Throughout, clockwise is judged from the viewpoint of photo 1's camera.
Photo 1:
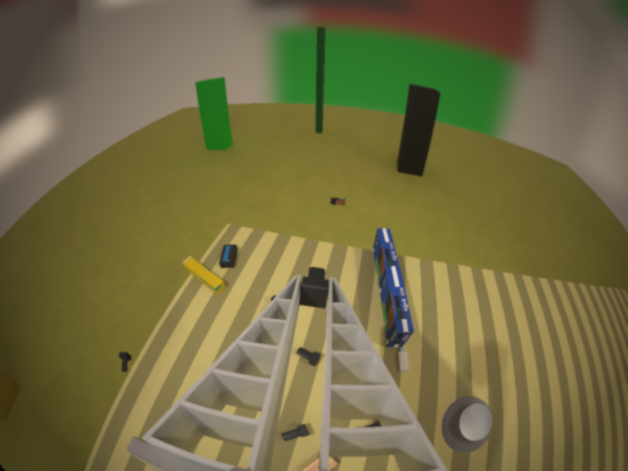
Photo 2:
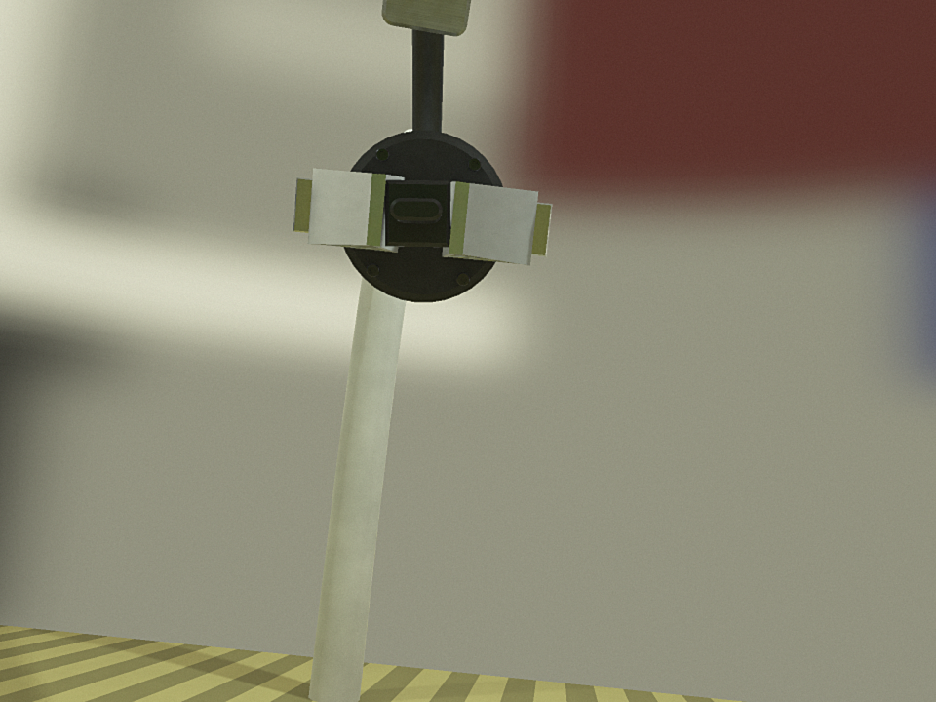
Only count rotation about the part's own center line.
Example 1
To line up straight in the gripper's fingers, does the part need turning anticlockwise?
Yes
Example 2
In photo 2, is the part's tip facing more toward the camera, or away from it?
Toward
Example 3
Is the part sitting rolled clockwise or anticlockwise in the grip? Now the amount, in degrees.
Clockwise, 5°
